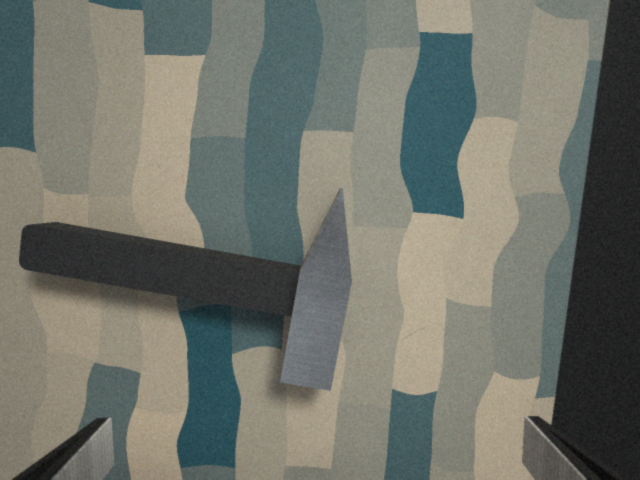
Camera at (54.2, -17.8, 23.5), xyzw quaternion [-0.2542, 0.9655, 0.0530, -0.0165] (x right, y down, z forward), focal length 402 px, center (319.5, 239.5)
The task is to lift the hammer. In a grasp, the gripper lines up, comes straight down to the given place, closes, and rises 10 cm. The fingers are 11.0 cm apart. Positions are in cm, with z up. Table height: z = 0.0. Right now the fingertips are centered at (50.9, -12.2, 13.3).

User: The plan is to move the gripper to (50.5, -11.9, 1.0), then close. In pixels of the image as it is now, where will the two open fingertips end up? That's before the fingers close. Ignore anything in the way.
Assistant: (227, 317) and (418, 316)

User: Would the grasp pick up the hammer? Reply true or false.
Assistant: true

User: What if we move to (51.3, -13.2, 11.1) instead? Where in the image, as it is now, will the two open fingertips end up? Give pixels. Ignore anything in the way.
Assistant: (152, 367) and (495, 366)

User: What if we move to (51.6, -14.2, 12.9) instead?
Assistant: (129, 360) and (533, 358)

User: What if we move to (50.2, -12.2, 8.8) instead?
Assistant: (191, 378) and (479, 377)
